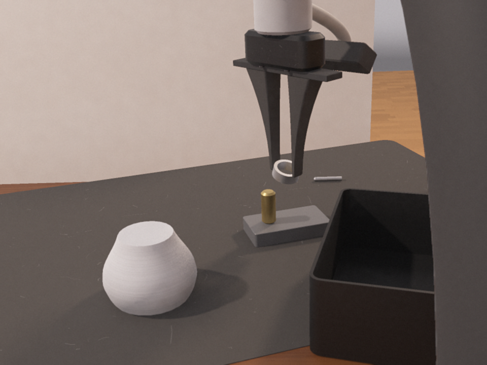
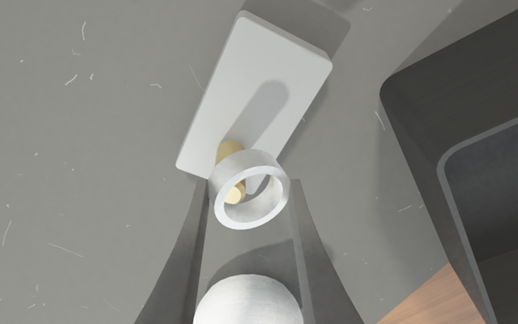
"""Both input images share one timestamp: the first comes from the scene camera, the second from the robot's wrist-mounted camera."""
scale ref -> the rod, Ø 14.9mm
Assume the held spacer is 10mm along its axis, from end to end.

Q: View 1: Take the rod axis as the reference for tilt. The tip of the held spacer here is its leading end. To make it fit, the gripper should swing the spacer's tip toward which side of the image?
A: Right
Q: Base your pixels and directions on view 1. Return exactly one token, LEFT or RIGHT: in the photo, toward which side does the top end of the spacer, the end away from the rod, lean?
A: RIGHT
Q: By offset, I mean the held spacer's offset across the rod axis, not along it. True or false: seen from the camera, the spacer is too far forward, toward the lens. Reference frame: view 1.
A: False
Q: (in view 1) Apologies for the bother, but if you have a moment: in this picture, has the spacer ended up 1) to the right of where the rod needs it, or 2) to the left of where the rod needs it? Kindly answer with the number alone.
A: 1
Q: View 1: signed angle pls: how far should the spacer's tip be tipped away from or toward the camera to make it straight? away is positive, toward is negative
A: -16.2°
